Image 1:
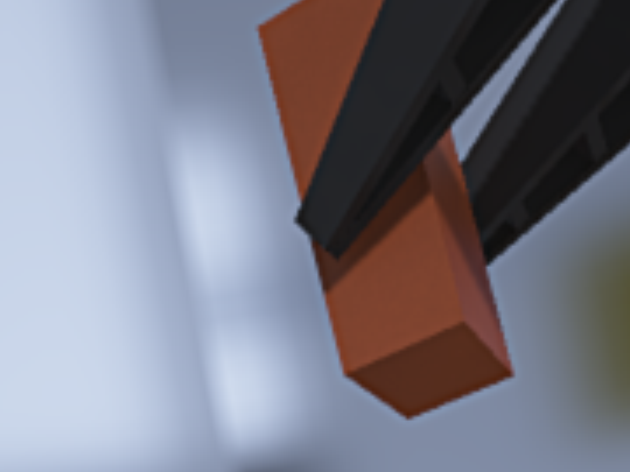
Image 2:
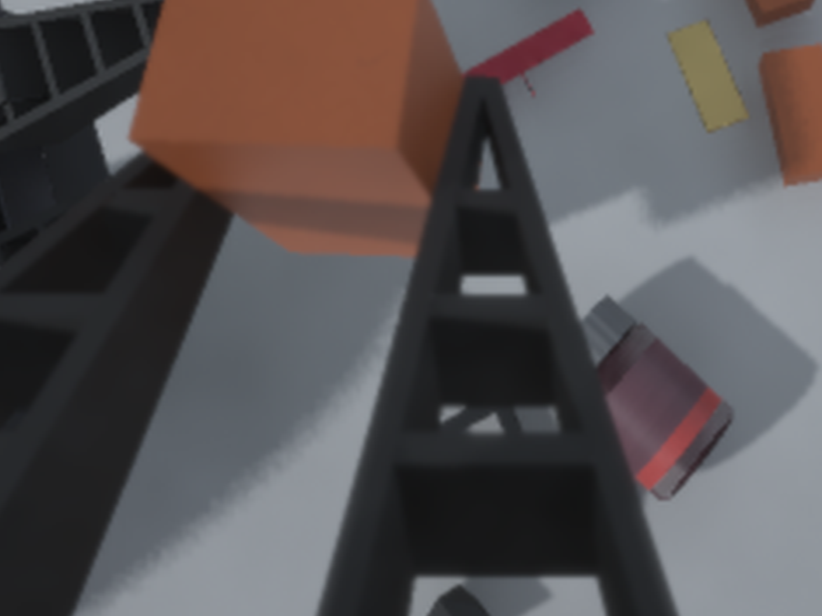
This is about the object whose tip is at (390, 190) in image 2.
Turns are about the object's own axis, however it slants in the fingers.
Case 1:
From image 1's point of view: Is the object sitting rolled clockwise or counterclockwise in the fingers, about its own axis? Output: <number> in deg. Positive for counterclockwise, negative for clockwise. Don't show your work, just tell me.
1.9
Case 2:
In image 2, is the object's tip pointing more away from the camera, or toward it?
away
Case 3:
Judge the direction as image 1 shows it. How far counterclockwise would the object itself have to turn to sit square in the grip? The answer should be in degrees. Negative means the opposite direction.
-1.9
